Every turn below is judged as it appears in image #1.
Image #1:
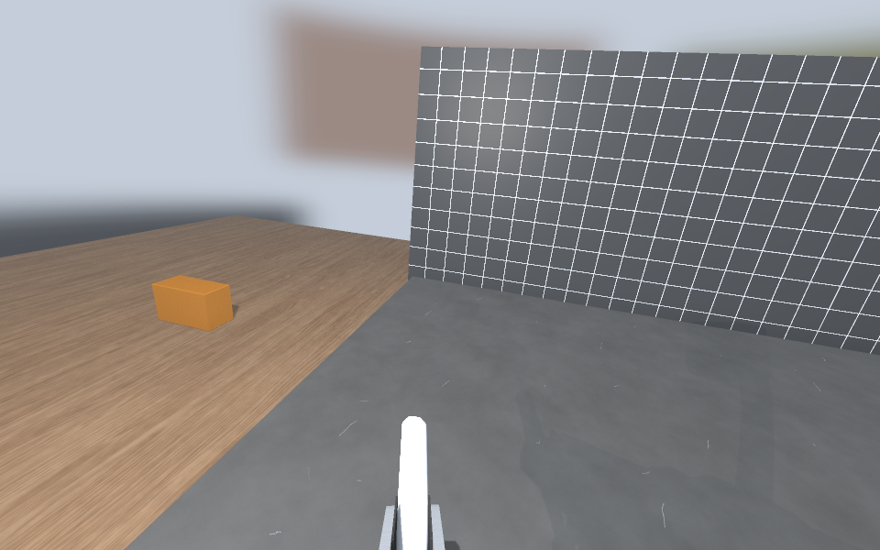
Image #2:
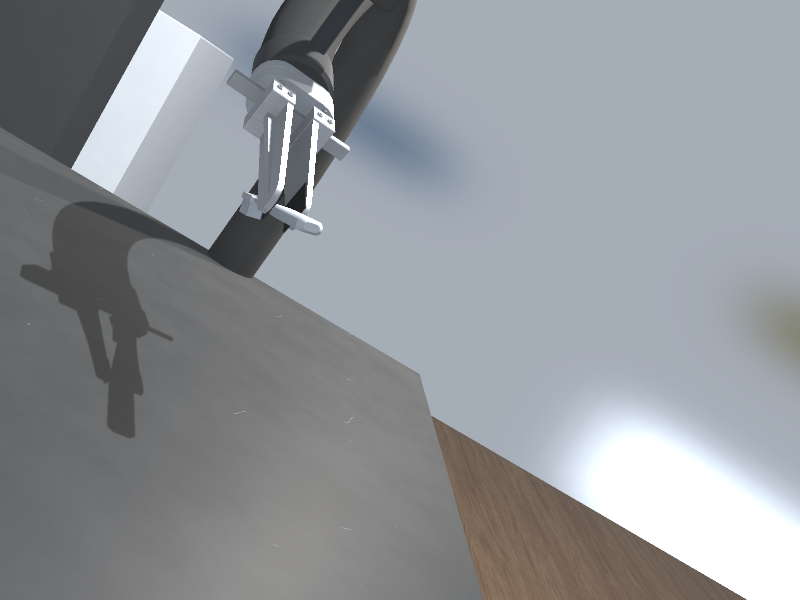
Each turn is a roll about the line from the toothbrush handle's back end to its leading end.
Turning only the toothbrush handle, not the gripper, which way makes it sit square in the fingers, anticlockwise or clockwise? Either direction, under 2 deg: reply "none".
Anticlockwise
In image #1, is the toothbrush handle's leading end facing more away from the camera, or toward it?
Away
